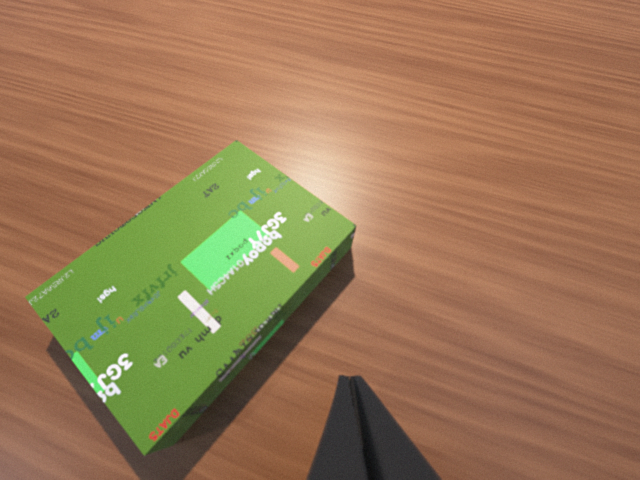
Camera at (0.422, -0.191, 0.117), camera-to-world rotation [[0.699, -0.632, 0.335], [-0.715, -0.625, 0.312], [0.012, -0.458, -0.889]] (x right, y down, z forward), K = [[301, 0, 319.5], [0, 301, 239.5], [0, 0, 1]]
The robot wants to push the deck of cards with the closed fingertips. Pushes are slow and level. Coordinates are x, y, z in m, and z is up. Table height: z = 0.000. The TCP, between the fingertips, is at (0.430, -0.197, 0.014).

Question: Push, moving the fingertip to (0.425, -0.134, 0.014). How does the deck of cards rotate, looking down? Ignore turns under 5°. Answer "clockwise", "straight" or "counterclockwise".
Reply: straight
